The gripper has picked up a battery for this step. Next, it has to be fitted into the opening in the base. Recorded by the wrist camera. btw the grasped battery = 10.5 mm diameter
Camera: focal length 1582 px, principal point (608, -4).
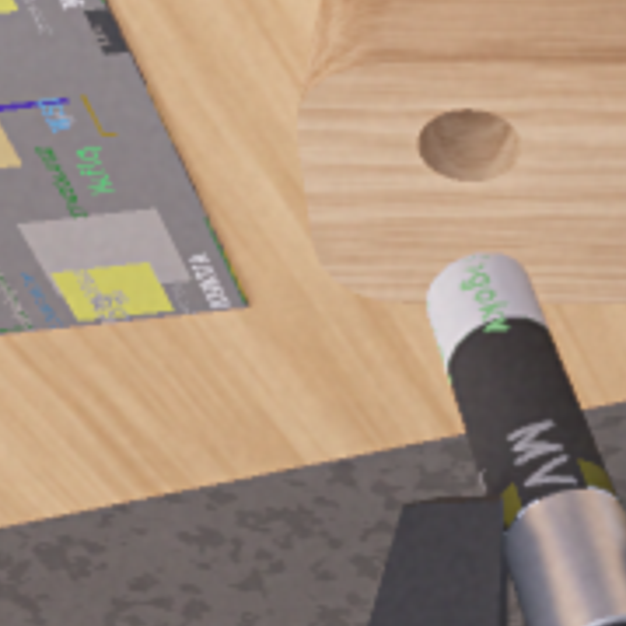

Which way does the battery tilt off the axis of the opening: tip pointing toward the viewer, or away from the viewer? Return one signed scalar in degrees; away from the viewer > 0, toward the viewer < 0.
11
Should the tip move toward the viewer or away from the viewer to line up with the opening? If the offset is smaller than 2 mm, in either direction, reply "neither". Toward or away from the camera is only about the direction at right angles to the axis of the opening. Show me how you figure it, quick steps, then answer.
Tip at (477, 292), opening at (469, 146)
Gap along the axis ≈ 24.2 mm
Pushed straight in, it lands at (488, 120)
Its miss has a component of 27.3 px toward the viewer
Scale that way ≈ 6.35 px/mm
Offset = 27.3 / 6.35 = 4.3 mm
Answer: away
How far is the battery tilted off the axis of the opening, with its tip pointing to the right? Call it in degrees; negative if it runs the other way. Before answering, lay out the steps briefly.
Tip at (477, 292)
30 mm back along its center line: (560, 524)
If it were straight, that would be at (460, 572)
The difference has a component of 96.4 px to the right
At about 11.92 px/mm, that's 96.4 / 11.92 = 8.1 mm
Its back end leans asin(8.1 / 30) = 16° that way, so its tip points to the left
Answer: -16
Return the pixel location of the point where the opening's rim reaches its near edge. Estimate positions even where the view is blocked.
(471, 109)
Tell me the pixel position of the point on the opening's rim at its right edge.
(521, 149)
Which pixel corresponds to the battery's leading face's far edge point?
(477, 330)
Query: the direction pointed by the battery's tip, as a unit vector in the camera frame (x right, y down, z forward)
[-0.30, -0.49, 0.82]
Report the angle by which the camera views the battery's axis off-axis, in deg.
43
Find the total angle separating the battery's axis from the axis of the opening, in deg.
19
